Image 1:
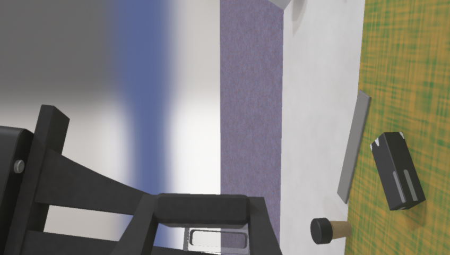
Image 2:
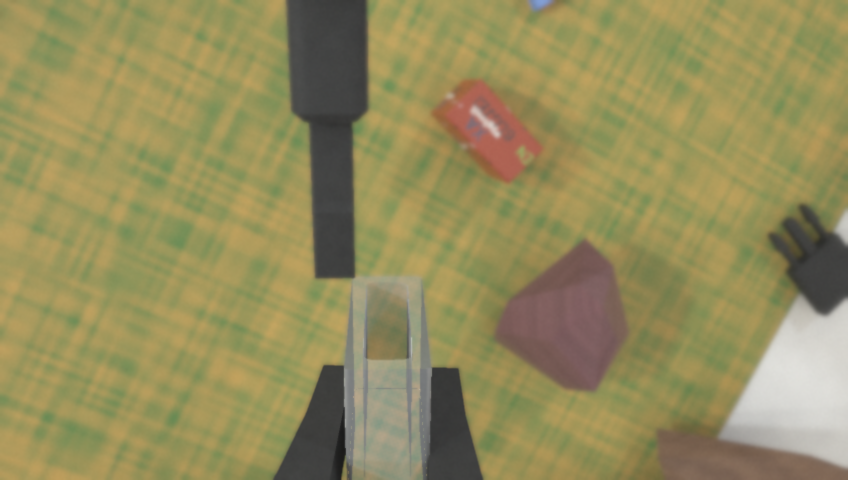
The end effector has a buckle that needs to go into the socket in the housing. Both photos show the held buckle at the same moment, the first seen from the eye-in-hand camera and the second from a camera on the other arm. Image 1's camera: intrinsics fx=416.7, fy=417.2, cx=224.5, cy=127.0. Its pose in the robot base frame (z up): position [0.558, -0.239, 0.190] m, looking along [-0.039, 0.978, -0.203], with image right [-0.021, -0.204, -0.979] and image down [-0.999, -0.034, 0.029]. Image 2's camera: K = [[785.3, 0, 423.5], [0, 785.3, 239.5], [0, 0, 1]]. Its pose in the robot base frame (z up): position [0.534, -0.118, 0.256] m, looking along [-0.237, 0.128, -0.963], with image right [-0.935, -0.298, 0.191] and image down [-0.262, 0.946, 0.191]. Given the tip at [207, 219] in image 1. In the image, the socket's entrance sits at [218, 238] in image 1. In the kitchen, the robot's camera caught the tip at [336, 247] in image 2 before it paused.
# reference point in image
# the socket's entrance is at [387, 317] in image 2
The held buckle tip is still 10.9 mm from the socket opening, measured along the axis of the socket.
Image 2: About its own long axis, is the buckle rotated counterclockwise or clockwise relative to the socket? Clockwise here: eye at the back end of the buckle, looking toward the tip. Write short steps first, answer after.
Across its tip, its midline runs from [317, 247] to [355, 246]
Matched to the socket, that would run from [317, 247] to [355, 247]
So it's rolled about 2° counterclockwise
So: Counterclockwise
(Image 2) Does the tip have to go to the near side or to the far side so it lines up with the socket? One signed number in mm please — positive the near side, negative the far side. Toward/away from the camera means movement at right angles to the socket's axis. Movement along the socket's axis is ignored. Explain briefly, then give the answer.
Tip at [336, 247], socket at [387, 317]
Gap along the axis ≈ 10.9 mm
Pushed straight in, it lands at [338, 333]
Its miss has a component of 15.1 px to the near side
Scale that way ≈ 3.9 px/mm
Offset = 15.1 / 3.9 = 3.9 mm
So: -3.9
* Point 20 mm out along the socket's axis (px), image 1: [218, 237]
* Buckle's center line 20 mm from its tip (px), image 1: [205, 214]
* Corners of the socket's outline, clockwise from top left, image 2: [366, 282], [407, 282], [412, 359], [362, 360]
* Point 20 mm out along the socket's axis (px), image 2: [387, 158]
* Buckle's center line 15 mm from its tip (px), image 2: [332, 114]
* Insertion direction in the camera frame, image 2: [-0.02, 0.93, 0.37]
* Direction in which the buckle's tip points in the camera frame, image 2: [-0.02, 0.93, 0.37]
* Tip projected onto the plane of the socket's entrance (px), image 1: [208, 221]
